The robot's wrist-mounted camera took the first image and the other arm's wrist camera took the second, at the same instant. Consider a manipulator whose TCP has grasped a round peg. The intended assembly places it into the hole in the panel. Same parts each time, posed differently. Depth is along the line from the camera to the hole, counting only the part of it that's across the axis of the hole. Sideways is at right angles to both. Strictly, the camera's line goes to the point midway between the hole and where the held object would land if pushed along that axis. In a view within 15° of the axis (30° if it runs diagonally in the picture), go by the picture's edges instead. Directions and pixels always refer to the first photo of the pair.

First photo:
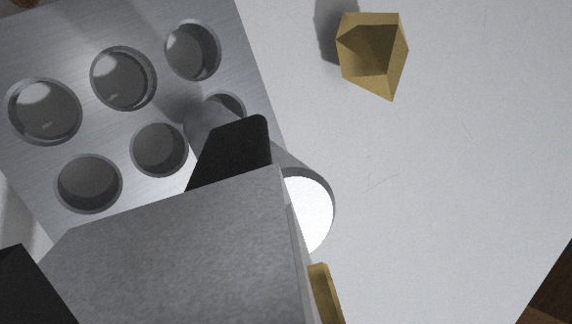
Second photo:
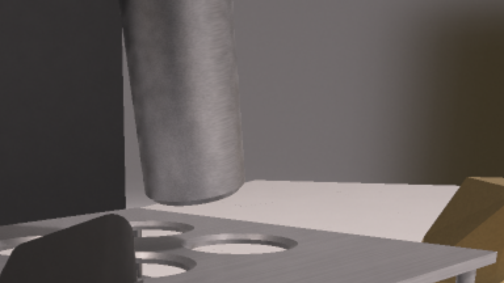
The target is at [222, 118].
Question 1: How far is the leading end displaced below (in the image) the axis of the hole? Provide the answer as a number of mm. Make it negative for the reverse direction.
6.1
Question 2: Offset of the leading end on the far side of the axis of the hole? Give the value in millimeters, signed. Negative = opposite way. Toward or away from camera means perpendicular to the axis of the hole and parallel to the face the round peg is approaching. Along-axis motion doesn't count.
-15.3
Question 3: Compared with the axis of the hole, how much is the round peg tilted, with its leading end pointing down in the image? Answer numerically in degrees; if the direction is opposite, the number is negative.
-8.8
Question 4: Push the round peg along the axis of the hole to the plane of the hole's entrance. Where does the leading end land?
[199, 123]
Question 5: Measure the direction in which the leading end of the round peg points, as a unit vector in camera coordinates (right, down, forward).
[-0.30, -0.32, 0.90]

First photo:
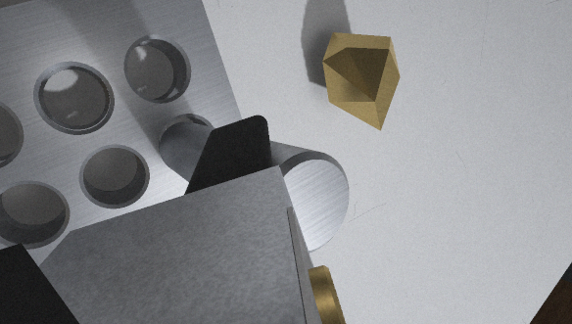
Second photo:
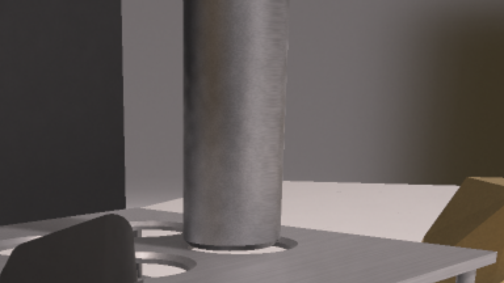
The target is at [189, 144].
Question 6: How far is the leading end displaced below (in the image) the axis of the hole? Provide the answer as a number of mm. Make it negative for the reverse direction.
2.7
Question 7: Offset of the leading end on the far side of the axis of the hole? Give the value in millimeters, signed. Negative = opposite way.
-2.5
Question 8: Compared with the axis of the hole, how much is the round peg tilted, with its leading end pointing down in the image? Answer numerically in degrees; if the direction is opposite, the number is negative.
0.3
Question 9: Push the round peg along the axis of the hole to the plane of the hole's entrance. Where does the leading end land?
[184, 146]
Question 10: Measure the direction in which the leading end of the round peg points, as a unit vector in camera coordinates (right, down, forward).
[-0.45, -0.19, 0.87]

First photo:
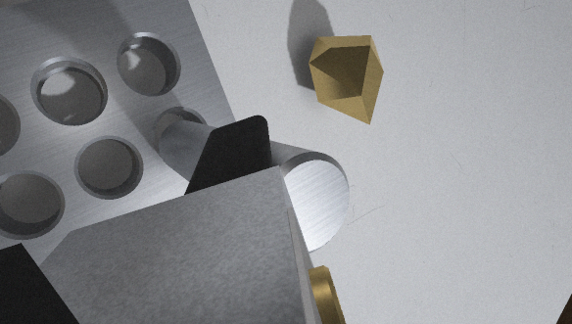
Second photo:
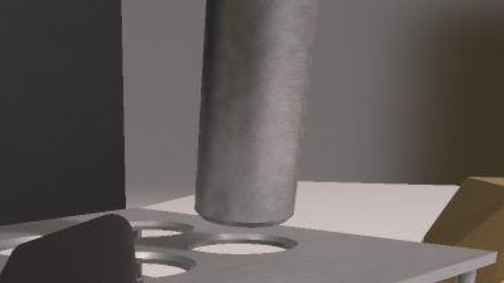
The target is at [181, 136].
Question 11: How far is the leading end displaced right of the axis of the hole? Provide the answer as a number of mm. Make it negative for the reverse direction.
-1.5
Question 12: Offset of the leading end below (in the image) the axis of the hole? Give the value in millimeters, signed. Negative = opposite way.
5.6
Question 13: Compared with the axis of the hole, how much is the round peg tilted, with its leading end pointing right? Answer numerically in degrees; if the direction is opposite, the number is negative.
-0.2
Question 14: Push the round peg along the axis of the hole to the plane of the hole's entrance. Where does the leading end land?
[179, 145]
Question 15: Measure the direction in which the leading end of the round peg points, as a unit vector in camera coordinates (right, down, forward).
[-0.46, -0.20, 0.87]
